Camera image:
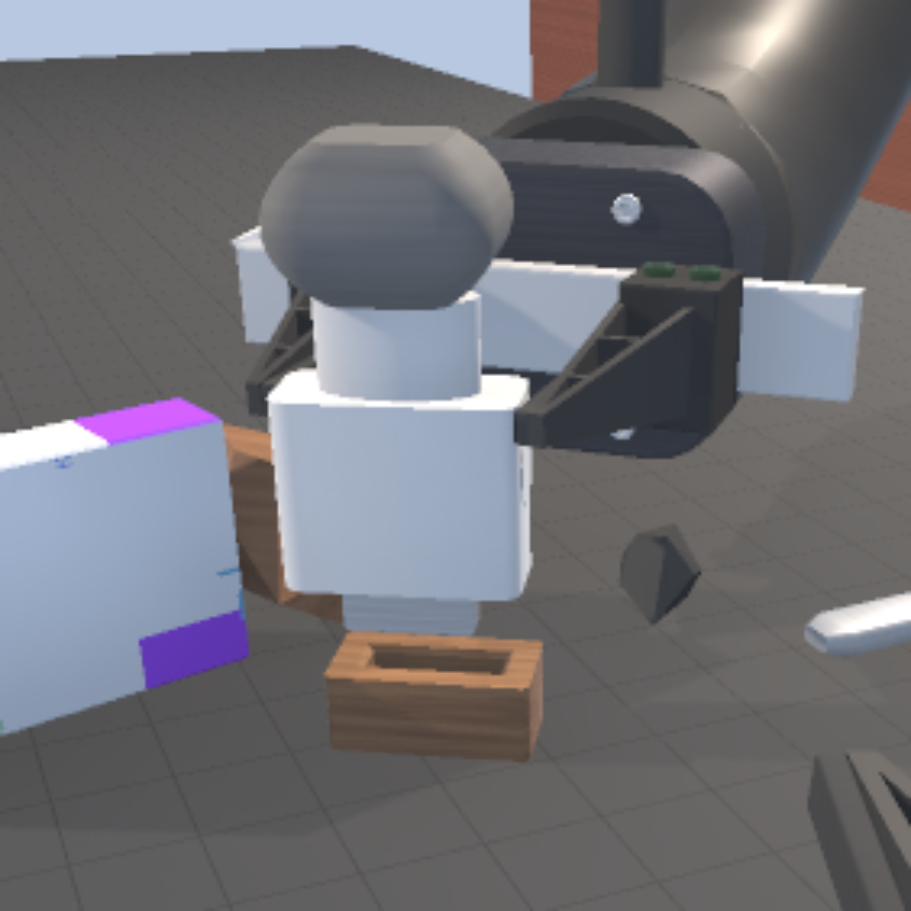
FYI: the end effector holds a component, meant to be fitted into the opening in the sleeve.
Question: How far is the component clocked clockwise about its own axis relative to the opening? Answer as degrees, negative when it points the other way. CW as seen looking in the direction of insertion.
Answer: -1

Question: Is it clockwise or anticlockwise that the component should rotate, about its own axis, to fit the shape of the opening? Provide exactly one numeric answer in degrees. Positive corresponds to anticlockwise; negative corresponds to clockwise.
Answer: -1

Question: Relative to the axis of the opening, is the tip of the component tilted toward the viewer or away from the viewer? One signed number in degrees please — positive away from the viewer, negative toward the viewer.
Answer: 0

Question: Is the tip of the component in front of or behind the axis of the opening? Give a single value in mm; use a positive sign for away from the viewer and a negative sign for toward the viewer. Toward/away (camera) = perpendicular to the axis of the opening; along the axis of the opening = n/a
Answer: 2

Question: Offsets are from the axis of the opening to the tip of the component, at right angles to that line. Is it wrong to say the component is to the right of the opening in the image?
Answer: Yes

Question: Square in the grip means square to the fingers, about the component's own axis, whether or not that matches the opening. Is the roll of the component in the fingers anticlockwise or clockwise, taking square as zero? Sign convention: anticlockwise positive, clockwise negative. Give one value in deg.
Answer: 13

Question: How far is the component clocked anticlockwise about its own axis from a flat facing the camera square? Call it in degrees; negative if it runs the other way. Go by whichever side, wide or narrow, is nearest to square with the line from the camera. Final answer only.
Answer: -13

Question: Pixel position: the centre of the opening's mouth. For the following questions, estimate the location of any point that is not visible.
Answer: (435, 659)

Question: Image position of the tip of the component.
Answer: (412, 626)

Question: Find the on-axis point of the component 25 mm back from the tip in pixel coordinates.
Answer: (404, 483)

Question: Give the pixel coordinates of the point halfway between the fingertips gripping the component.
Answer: (390, 414)

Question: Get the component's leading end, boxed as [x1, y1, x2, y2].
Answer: [347, 617, 476, 636]

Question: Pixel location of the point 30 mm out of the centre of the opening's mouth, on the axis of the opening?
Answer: (427, 488)

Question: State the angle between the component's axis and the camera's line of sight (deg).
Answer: 65°

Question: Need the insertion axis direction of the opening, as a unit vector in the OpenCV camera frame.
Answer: [0.00, 0.86, 0.50]

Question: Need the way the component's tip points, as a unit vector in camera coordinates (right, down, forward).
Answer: [0.00, 0.86, 0.50]

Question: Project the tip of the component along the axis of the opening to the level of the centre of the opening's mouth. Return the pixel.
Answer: (414, 655)
